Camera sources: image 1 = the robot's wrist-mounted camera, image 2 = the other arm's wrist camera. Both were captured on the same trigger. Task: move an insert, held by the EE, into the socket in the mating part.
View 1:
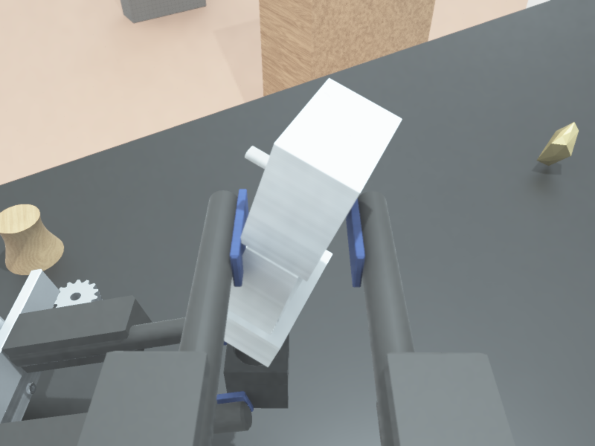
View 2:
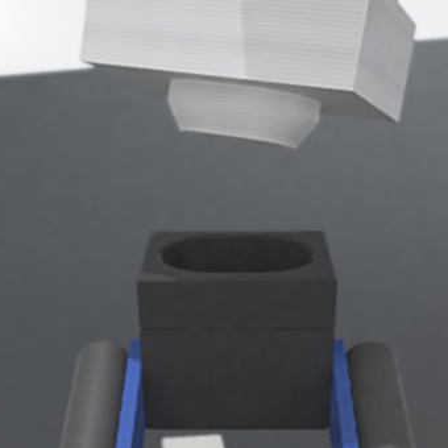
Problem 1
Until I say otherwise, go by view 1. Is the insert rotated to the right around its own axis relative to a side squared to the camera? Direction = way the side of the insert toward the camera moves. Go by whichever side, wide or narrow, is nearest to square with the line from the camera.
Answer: no
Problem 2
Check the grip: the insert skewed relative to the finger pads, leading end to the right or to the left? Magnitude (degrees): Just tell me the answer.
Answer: 17 degrees left
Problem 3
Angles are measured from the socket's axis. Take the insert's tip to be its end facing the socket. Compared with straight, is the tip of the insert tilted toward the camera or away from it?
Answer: The tip is tilted 12° away from the camera.
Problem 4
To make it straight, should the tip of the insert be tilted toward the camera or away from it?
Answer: The tip should be tilted 12° toward the camera.
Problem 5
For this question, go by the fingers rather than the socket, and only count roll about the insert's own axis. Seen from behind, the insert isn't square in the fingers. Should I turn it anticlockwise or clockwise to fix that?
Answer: anticlockwise
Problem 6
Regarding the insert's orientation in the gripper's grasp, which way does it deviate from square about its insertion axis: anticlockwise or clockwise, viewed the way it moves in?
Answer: Clockwise
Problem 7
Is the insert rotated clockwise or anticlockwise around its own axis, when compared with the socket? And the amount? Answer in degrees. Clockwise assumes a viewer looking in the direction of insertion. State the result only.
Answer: 24 degrees clockwise
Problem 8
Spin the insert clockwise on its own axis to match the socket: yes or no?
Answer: no
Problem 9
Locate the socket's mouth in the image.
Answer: [258, 336]
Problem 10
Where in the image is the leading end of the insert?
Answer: [256, 306]
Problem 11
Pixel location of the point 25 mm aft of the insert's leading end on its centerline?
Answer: [277, 265]
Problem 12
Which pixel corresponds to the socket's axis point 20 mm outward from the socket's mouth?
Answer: [254, 298]
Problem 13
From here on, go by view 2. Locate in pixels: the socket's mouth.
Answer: [237, 252]
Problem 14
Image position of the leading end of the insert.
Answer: [237, 140]
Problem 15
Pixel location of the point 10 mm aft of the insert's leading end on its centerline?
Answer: [249, 64]
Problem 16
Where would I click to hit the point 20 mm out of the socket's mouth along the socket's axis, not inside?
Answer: [236, 110]
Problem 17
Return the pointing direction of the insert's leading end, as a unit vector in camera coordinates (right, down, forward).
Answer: [-0.16, 0.97, 0.20]
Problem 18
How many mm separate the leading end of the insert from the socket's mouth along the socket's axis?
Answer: 16 mm
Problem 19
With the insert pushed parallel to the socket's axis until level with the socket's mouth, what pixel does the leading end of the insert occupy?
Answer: [237, 251]
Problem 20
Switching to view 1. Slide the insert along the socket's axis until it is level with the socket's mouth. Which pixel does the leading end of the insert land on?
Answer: [259, 336]
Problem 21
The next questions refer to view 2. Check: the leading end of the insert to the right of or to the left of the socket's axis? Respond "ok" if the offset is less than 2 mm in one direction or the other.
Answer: ok
